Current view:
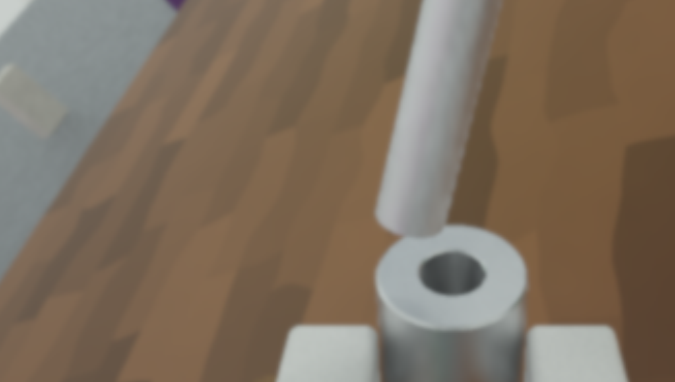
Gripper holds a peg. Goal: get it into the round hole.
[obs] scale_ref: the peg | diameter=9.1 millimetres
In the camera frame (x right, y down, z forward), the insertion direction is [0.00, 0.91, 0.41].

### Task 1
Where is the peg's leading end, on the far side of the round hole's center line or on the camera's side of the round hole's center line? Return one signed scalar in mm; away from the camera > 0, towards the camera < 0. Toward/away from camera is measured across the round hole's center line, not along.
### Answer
-5

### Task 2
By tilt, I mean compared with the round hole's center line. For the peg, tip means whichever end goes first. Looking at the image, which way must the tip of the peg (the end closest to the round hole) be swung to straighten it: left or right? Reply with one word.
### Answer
right

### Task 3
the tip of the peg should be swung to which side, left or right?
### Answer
right

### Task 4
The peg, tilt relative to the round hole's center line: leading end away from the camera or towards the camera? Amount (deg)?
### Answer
6° towards

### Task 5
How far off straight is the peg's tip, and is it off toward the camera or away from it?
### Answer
6°, toward the camera

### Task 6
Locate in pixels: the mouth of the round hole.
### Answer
(452, 271)

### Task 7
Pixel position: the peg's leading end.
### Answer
(410, 217)

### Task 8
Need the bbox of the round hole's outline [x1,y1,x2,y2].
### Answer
[419, 250, 485, 294]
